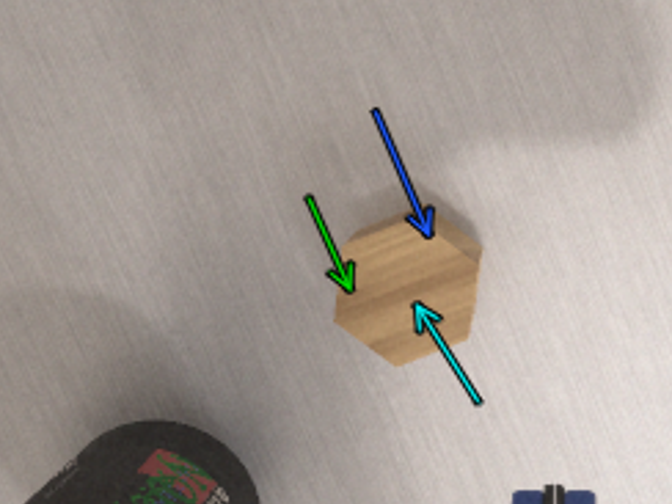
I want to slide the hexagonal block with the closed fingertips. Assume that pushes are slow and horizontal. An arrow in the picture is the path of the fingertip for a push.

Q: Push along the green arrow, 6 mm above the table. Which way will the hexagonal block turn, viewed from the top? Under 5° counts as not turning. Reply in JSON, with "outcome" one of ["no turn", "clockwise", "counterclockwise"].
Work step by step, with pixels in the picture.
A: The push goes from (309, 198) to (349, 288).
In the picture, it goes mostly down.
The center of mass is at (410, 283).
The push's line passes left of the center of mass.
Pushing down, left of the center of mass, turns it counterclockwise.
Answer: {"outcome": "counterclockwise"}
